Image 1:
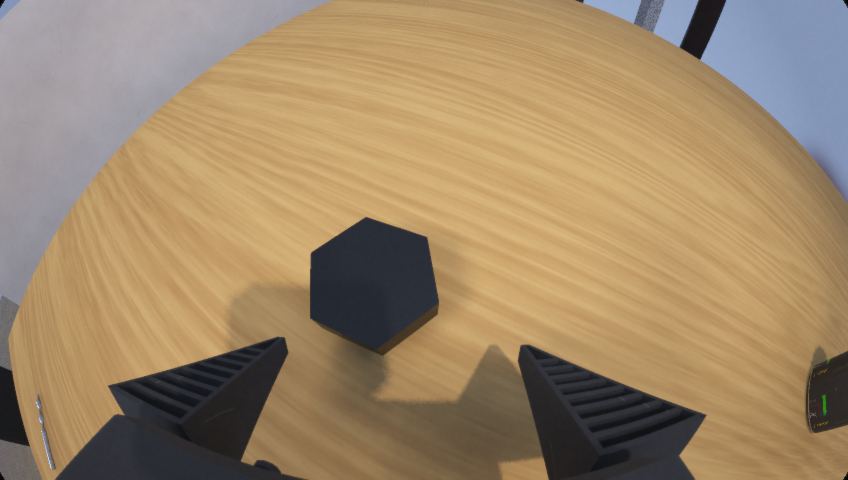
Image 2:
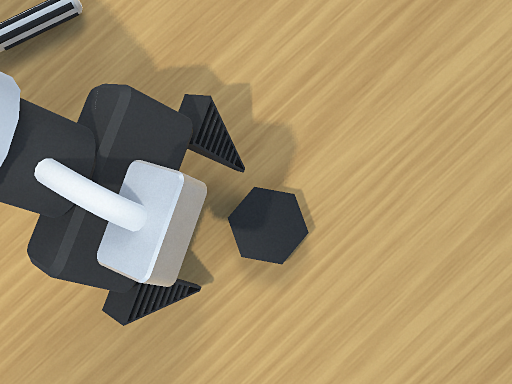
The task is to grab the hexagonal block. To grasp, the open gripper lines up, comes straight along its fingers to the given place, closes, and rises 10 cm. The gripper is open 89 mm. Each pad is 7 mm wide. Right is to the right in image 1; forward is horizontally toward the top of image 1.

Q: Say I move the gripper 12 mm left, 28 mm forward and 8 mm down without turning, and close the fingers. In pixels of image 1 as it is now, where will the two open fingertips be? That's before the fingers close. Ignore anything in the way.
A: [279, 286] and [479, 292]

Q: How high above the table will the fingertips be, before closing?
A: 14 mm

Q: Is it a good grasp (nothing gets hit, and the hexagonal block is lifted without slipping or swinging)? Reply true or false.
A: true

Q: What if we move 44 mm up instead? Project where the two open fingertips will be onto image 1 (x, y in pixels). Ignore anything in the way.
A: [222, 310] and [569, 321]

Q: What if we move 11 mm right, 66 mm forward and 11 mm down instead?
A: [339, 220] and [516, 222]
